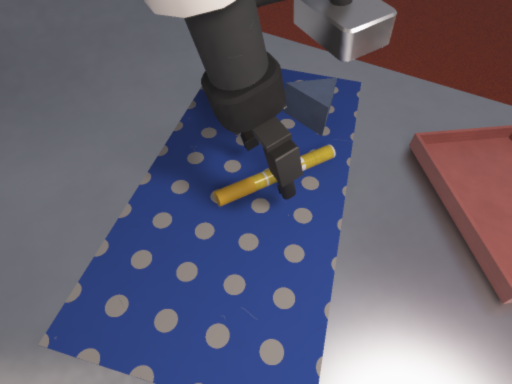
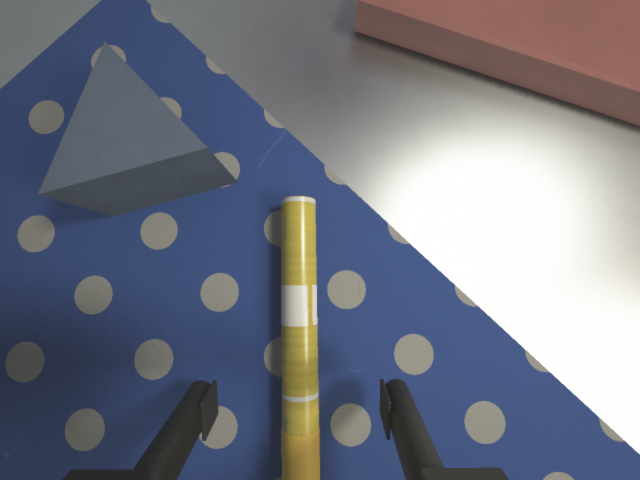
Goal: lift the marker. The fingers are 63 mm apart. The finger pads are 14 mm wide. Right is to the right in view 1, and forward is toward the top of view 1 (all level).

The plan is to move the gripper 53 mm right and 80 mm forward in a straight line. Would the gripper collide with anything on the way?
Yes.
